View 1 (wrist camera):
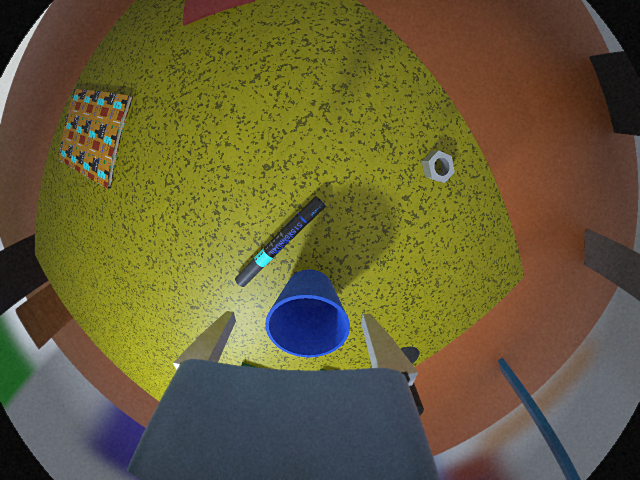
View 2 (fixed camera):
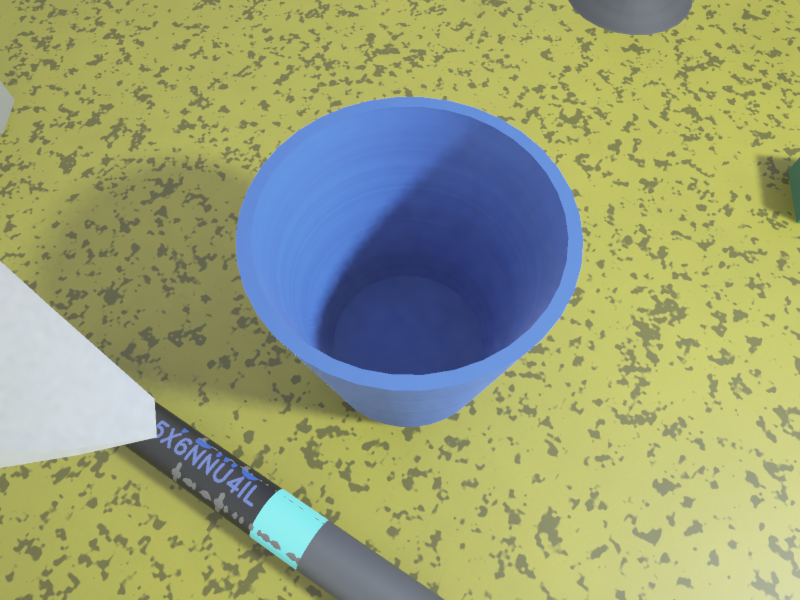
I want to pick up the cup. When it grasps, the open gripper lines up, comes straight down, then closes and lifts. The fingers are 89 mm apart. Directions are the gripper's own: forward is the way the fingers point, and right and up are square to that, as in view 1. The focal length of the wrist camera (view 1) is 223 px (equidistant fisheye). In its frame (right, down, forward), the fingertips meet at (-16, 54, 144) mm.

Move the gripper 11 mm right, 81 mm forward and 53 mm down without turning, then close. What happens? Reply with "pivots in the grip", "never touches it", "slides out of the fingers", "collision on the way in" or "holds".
collision on the way in
